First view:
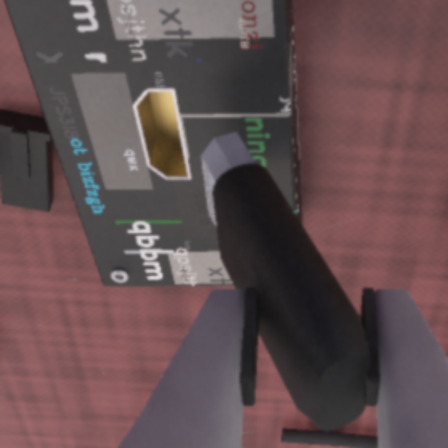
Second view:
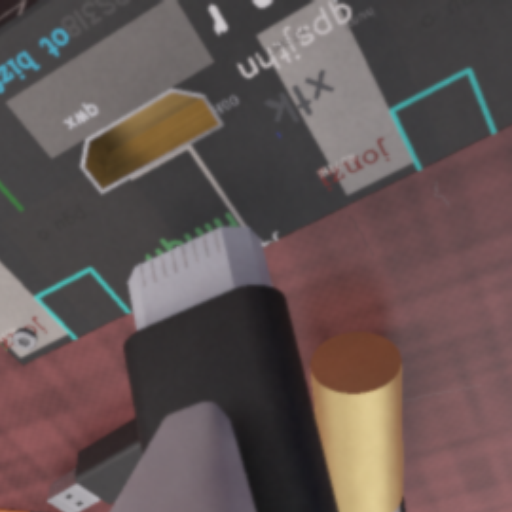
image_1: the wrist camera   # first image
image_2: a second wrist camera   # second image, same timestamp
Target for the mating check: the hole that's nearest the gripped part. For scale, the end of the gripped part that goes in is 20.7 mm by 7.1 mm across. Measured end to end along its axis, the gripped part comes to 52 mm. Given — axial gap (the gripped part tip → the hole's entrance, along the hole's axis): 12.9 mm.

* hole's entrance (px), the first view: (161, 136)
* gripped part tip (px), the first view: (222, 179)
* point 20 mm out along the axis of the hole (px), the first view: (146, 204)
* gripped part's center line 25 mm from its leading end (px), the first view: (273, 269)
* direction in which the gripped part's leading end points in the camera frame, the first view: [-0.41, -0.69, 0.59]
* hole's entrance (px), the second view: (144, 137)
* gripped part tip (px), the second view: (188, 255)
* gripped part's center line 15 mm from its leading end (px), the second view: (207, 346)
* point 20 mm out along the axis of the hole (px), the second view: (135, 214)
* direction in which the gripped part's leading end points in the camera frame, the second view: [-0.20, -0.93, 0.31]
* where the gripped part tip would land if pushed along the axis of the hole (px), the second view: (191, 206)
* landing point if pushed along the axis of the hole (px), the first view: (228, 137)
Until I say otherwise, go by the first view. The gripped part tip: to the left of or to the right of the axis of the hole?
right
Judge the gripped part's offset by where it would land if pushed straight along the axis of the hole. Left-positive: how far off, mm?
-13 mm
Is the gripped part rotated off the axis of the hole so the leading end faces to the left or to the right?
left
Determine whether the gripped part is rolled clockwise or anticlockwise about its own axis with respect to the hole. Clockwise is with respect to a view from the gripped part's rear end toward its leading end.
clockwise
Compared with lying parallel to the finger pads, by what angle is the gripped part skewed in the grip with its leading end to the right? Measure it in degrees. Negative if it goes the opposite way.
-24.4
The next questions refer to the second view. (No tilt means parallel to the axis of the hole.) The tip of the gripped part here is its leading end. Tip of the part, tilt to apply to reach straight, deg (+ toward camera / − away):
-21.3°
